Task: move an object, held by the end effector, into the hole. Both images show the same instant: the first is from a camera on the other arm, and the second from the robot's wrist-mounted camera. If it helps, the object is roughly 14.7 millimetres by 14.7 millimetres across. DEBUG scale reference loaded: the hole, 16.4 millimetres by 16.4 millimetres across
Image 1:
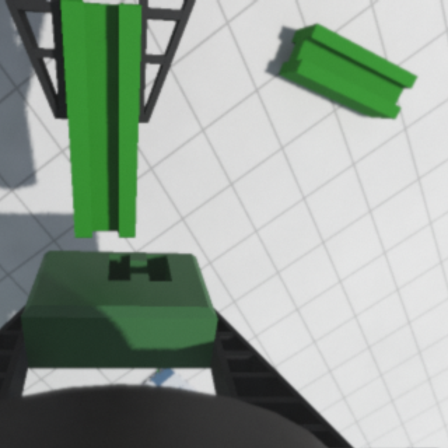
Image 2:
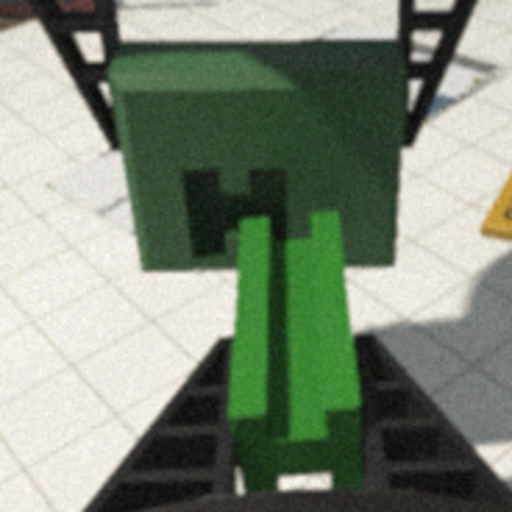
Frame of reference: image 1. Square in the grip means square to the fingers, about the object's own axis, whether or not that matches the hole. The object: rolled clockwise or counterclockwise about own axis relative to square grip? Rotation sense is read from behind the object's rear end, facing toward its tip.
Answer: Counterclockwise
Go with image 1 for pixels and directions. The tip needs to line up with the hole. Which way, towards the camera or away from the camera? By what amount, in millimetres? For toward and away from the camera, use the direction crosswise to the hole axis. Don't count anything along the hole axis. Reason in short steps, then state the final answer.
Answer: Image 1: tip at (104, 227), hole at (139, 267)
Image 2: tip at (294, 256), hole at (237, 215)
Let g be the gap along the axis, d the offset away from image 1's camera, and s the offset to the right in image 1
s ≈ -9.1 mm
In image 1 it looks 9.6 mm out along the axis: 0.9 g + 0.43 d + 0.02 s = 9.6
In image 2 it looks 5.4 mm out along the axis: 0.47 g + 0.87 d + 0.12 s = 5.4
Solving: g = 9.8 mm, d = 2.1 mm
=> Towards, 2.1 mm
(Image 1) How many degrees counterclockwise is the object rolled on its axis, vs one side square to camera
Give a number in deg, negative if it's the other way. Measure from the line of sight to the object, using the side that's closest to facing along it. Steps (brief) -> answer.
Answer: Across its tip, its midline runs from (75, 227) to (133, 227)
Square to the camera, that would run from (75, 227) to (133, 228)
So it's rolled about 2° counterclockwise
=> 2
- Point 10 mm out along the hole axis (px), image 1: (140, 231)
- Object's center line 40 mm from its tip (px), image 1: (101, 37)
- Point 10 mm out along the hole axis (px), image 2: (235, 246)
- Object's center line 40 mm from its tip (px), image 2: (299, 427)
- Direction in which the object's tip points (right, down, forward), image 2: [-0.07, -0.65, 0.76]
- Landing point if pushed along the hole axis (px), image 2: (293, 225)
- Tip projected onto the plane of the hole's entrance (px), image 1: (105, 263)
